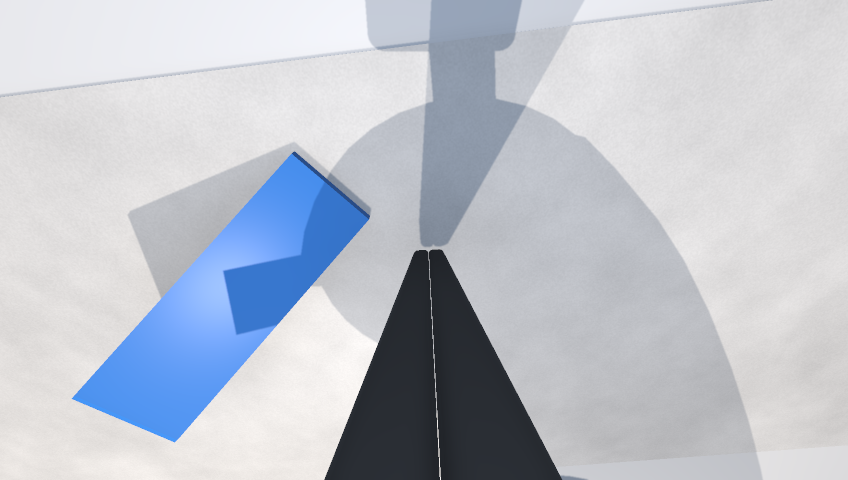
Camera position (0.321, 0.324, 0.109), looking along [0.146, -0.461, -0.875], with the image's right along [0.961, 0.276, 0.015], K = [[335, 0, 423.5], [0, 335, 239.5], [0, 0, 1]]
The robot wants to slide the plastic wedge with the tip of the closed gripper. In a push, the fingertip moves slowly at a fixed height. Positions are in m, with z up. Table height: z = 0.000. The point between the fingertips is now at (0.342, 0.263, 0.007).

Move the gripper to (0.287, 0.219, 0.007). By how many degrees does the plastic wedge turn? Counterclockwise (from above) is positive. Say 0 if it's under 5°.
0
